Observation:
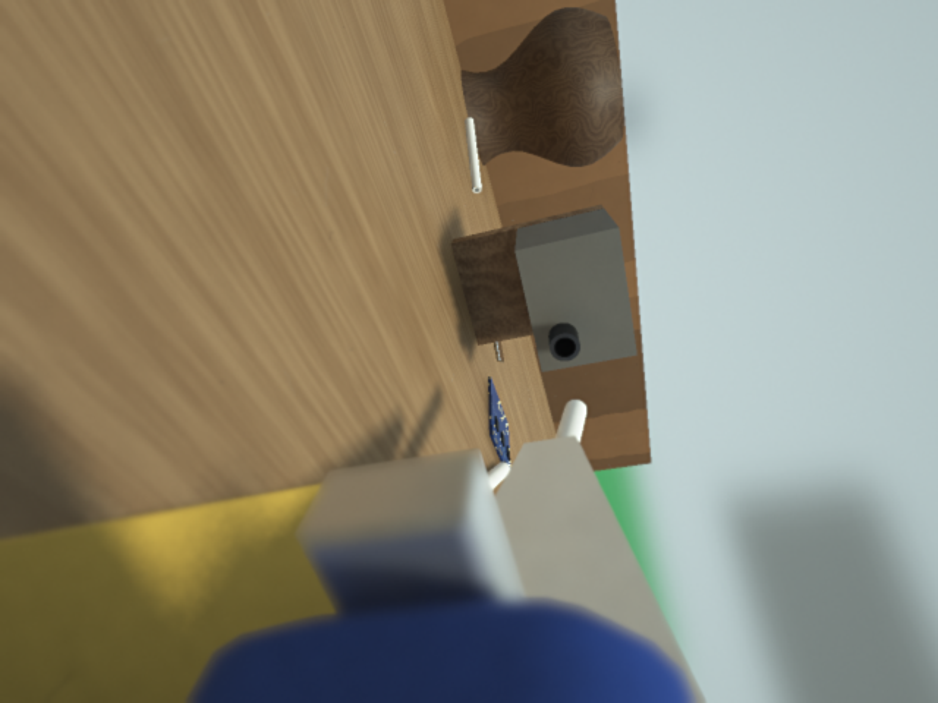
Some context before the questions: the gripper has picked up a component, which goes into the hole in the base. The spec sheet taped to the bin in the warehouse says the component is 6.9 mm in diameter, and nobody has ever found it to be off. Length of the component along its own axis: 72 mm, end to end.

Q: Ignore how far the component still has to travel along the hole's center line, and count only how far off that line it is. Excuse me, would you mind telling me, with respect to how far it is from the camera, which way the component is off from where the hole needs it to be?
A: Too near the camera
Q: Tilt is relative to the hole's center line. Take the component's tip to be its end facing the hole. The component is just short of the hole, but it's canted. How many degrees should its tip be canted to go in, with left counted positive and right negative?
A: +10°
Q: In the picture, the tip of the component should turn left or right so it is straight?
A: left
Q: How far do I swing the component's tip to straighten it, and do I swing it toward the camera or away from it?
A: 8°, toward the camera
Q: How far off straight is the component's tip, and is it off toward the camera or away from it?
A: 8°, away from the camera
